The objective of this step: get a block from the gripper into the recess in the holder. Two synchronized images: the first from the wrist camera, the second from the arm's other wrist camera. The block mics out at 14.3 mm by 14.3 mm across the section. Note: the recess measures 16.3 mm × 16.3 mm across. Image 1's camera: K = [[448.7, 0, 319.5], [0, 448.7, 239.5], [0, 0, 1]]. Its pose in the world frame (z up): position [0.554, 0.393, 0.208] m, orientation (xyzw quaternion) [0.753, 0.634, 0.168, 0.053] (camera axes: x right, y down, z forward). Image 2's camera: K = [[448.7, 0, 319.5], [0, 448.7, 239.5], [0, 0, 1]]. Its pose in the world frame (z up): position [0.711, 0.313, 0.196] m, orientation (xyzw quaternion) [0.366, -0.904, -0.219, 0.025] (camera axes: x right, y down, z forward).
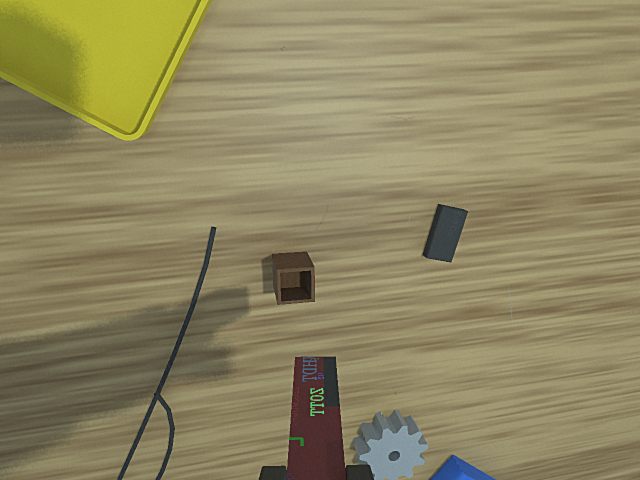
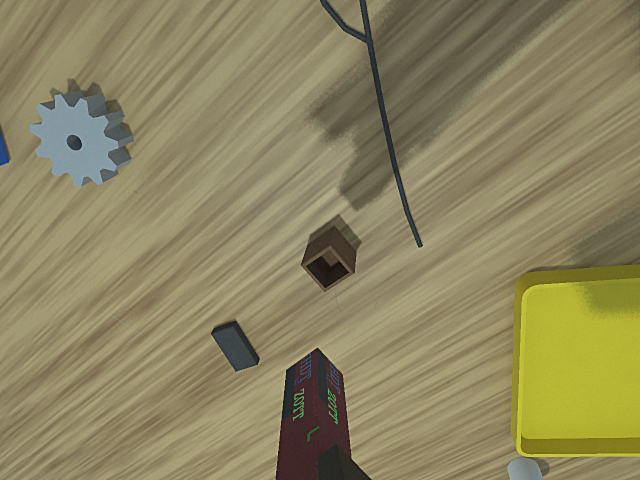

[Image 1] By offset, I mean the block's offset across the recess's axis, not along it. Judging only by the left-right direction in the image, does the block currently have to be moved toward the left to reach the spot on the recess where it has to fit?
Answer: No
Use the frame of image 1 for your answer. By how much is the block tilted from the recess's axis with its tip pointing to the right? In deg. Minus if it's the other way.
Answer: 10
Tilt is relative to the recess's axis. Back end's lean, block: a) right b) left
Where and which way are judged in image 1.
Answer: b
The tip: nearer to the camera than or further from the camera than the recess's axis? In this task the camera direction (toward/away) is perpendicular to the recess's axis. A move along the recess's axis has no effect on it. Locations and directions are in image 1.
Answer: Nearer
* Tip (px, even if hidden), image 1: [315, 372]
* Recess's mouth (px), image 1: [296, 286]
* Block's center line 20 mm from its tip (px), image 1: [315, 410]
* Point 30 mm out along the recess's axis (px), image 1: [304, 311]
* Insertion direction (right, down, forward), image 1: [-0.19, -0.29, 0.94]
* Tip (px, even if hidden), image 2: [314, 370]
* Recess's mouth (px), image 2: [327, 269]
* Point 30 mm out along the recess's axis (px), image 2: [320, 300]
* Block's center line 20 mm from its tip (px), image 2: [314, 408]
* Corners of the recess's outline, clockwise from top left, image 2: [305, 266], [329, 249], [349, 272], [325, 288]
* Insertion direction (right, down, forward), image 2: [0.12, -0.41, 0.90]
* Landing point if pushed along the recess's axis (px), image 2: [334, 266]
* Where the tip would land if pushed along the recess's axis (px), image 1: [288, 285]
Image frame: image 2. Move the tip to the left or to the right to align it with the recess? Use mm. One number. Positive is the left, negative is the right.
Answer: 3.1
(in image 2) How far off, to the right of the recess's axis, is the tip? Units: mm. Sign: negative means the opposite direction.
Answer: 3.1
